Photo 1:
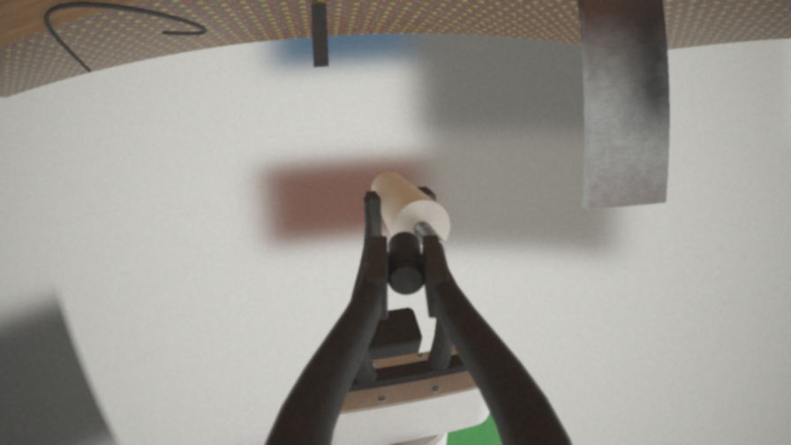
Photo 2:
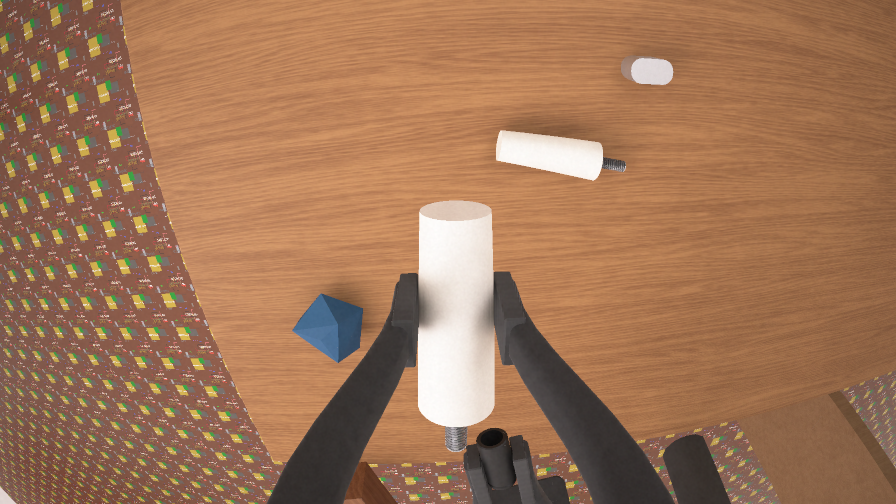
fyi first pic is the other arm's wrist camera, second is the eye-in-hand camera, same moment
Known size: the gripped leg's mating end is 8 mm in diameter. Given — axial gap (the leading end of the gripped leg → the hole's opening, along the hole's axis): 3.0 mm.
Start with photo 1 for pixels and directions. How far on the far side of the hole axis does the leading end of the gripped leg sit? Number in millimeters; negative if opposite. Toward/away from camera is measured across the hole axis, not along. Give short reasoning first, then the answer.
Photo 1: leading end at (437, 249), hole at (404, 245)
Photo 2: leading end at (456, 444), hole at (491, 437)
Let g be the gap along the axis, d the offset away from photo 1's camera, and s the offset to the right in photo 1
s ≈ 12.2 mm
In photo 1 it looks -2.3 mm out along the axis: 0.43 g - 0.9 d + 0.08 s = -2.3
In photo 2 it looks 0.6 mm out along the axis: 0.73 g - 0.67 d + 0.16 s = 0.6
Solving: g = 2.7 mm, d = 4.9 mm
So: 4.9

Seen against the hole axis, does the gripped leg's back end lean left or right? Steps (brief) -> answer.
Leading end at (437, 249)
50 mm back along its center line: (404, 208)
If it were straight, that would be at (426, 204)
The difference has a component of 22.8 px left
At about 2.05 px/mm, that's 22.8 / 2.05 = 11.1 mm
Its back end leans asin(11.1 / 50) = 13° that way, so its leading end points right
So: left

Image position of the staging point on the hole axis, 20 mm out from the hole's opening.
(402, 224)

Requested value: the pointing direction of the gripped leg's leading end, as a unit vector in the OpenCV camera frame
[0.21, 0.35, -0.91]

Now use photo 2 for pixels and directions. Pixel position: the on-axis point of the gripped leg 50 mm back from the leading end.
(456, 328)

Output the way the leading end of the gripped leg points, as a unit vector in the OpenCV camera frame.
[0.02, 0.93, 0.37]

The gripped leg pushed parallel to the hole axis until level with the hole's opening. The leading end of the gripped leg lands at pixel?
(457, 450)

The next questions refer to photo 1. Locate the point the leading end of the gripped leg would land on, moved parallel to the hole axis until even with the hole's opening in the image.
(438, 252)

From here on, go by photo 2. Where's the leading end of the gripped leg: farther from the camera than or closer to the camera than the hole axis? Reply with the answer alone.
closer

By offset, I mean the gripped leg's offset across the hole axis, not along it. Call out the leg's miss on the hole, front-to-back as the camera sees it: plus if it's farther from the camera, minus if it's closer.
-1.5 mm
